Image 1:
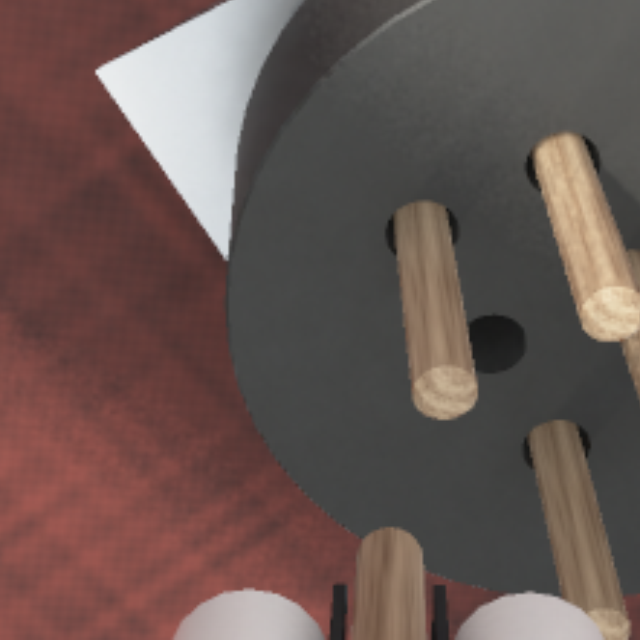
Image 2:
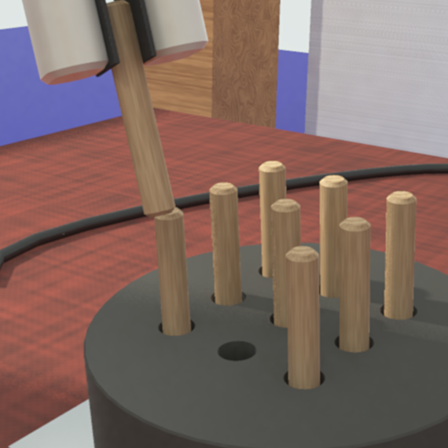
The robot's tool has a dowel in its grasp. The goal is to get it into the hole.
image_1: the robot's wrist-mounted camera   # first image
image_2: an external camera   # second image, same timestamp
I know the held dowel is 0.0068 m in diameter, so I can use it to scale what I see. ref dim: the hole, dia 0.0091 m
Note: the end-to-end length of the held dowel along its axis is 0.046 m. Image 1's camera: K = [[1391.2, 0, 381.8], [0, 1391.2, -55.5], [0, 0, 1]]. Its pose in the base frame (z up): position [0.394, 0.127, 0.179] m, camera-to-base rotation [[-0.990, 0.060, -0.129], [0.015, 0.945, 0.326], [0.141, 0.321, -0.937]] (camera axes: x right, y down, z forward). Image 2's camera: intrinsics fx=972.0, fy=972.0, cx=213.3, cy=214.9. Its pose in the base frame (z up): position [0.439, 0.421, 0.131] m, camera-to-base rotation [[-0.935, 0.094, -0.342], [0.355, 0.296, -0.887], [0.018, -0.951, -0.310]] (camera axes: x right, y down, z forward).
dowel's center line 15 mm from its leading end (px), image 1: [389, 634]
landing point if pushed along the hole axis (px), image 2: [171, 360]
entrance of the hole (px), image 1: [491, 344]
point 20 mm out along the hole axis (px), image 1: [514, 455]
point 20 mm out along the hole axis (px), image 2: [233, 272]

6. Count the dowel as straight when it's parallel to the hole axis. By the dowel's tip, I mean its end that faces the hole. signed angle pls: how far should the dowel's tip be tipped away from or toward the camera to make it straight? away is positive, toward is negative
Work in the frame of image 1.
-20°

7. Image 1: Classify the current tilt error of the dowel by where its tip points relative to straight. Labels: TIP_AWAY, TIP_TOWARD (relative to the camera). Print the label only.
TIP_AWAY
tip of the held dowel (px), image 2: [160, 214]
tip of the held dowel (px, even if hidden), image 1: [389, 555]
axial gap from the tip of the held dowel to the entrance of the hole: 36 mm

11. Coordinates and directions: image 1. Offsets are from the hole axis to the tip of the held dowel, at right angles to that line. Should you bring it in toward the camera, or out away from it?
Out away from it

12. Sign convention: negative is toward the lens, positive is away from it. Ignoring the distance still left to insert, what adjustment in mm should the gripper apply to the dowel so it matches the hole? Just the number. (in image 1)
4
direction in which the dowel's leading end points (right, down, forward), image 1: [0.01, -0.04, 1.00]
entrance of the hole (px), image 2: [237, 350]
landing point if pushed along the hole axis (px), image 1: [373, 334]

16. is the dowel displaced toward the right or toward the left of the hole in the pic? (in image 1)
toward the left
